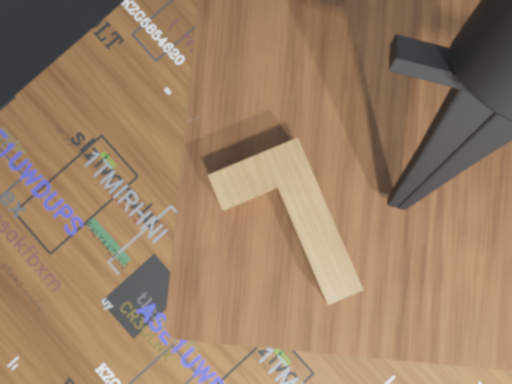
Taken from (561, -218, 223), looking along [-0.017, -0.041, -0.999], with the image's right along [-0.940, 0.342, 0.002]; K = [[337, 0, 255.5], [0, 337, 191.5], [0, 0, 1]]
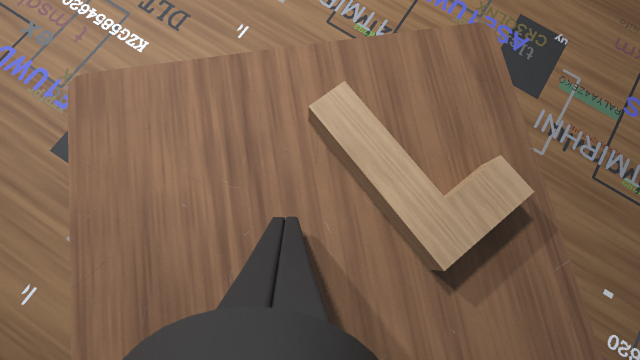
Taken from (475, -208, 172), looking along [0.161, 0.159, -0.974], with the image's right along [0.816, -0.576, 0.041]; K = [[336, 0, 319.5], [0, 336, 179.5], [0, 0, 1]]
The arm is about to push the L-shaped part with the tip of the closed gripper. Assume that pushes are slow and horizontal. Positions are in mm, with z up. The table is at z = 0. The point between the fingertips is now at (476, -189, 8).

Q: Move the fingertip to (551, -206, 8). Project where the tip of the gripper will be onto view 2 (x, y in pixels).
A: (426, 165)

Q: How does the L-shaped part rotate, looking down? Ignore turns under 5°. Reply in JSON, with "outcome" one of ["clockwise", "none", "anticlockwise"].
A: {"outcome": "clockwise"}

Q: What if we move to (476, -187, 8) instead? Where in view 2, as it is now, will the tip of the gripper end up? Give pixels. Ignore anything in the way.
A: (282, 219)

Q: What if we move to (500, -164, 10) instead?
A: (296, 154)

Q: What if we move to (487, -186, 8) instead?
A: (300, 204)
